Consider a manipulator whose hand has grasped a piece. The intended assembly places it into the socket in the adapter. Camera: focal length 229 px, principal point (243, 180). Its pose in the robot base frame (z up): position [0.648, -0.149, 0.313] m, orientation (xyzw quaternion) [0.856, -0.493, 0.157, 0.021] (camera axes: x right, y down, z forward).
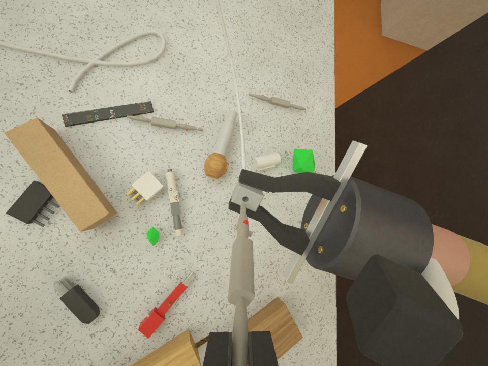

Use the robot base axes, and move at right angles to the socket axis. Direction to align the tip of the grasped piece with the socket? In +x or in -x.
+x
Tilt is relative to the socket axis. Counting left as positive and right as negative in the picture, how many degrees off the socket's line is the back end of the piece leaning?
3°
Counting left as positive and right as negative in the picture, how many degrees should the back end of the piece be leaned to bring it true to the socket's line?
-3°
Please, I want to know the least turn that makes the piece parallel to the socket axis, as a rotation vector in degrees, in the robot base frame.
[-3, 9, -2]
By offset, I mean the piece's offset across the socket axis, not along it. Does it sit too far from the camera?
Yes.
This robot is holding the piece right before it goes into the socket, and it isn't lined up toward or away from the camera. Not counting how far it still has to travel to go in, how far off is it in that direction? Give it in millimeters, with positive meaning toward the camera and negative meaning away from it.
-3.3 mm
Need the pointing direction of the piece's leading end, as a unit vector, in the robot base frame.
[0.62, 0.06, -0.78]
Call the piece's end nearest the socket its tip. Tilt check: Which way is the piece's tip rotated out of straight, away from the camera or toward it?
The tip is rotated 9° toward the camera.
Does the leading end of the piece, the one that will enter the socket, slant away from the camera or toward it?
toward
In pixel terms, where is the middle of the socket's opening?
(245, 199)
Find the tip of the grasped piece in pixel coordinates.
(243, 205)
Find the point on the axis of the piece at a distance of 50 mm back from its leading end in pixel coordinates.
(242, 265)
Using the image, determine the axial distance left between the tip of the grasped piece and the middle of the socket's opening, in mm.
2.6 mm
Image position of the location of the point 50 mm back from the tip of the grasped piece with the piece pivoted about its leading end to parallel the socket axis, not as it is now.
(245, 251)
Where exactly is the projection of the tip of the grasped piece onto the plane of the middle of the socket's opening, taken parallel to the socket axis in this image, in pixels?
(243, 204)
